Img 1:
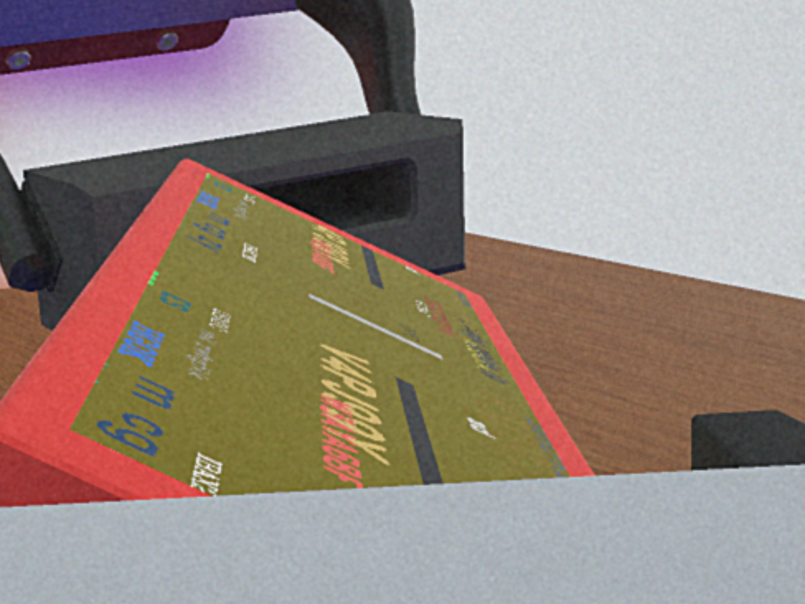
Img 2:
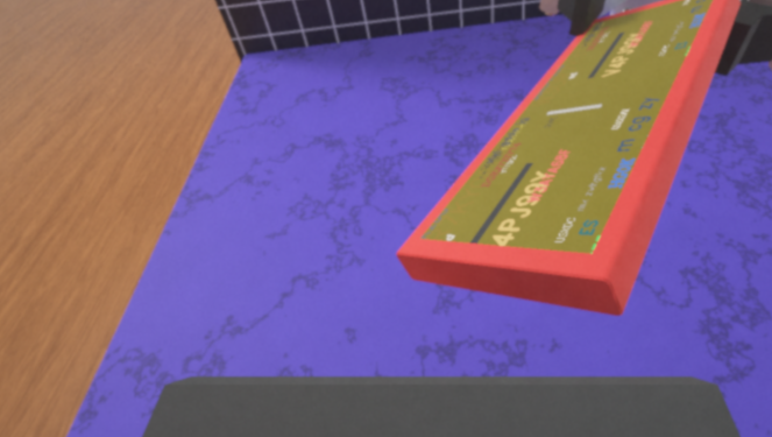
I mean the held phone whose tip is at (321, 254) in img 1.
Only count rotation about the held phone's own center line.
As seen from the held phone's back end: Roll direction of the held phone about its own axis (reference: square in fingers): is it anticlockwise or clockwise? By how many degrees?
30° clockwise
